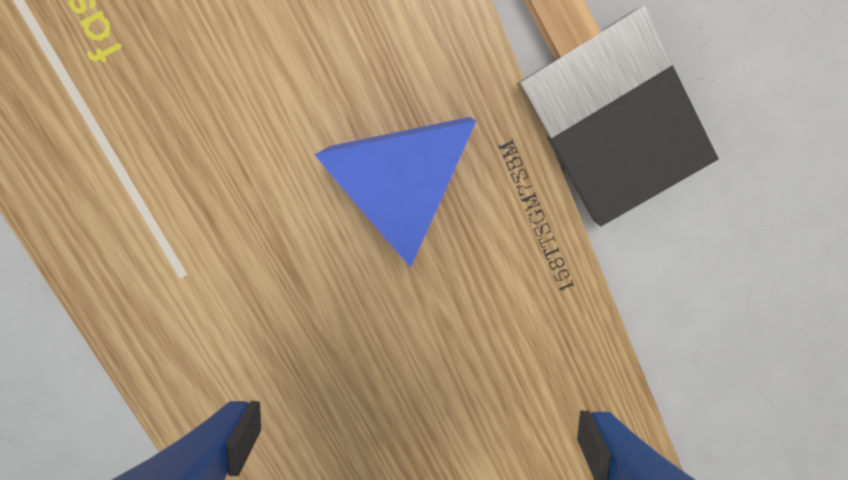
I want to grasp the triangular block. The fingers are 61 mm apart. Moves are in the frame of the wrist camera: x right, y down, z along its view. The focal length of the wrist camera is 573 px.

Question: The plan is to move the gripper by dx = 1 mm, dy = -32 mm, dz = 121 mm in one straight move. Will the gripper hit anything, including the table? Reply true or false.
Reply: false

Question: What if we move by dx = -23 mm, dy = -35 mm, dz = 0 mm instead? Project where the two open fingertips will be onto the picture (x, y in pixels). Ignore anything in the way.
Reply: (141, 232) and (458, 241)
